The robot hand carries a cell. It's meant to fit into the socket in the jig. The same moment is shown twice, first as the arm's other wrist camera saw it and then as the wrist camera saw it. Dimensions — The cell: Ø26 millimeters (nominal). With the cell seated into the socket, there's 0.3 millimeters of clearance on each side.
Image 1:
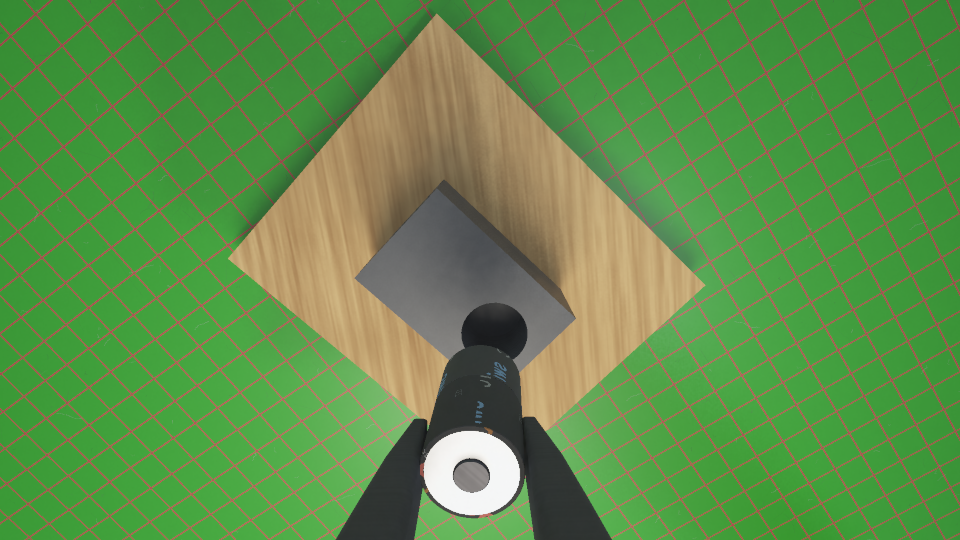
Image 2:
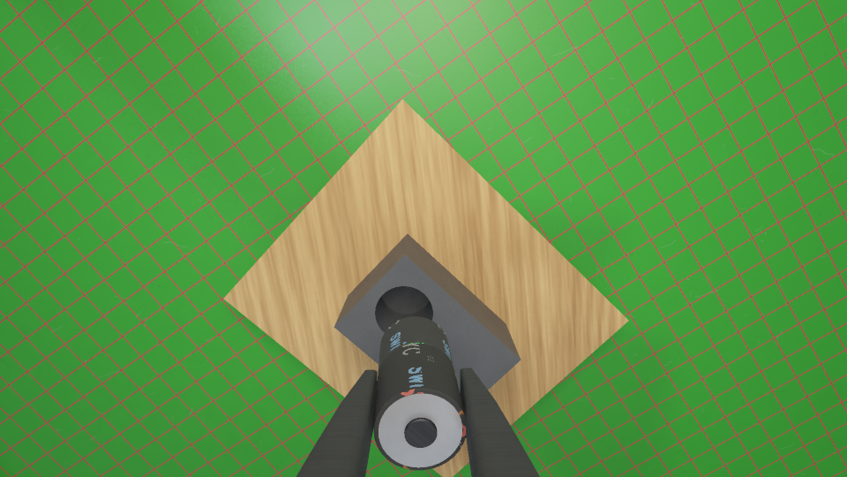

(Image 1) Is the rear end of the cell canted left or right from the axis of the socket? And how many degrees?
left, 3.0°
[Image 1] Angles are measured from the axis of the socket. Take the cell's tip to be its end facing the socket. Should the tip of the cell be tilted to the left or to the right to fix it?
The tip should be tilted to the left.
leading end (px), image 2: [414, 347]
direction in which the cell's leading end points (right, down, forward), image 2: [-0.05, -0.24, 0.97]
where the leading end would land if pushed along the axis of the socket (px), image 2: [415, 309]
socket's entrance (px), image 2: [404, 313]
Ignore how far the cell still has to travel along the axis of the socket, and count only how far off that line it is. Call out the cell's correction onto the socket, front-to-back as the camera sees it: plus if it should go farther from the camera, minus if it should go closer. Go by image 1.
-2 mm
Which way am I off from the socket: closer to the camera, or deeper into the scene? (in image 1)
Deeper into the scene.
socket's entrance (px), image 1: [494, 334]
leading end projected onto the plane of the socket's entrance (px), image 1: [481, 338]
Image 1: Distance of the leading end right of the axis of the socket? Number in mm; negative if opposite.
-5
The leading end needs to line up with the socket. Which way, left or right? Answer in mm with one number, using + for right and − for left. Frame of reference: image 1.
5
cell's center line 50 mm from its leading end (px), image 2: [420, 431]
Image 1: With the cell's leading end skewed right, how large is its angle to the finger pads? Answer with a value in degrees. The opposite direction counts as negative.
3.0
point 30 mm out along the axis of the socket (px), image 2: [401, 343]
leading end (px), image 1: [481, 381]
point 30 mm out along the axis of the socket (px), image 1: [496, 366]
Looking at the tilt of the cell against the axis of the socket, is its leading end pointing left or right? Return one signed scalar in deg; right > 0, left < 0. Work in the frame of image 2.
-3.0
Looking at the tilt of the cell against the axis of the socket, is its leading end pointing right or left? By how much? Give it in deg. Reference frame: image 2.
left, 3.0°
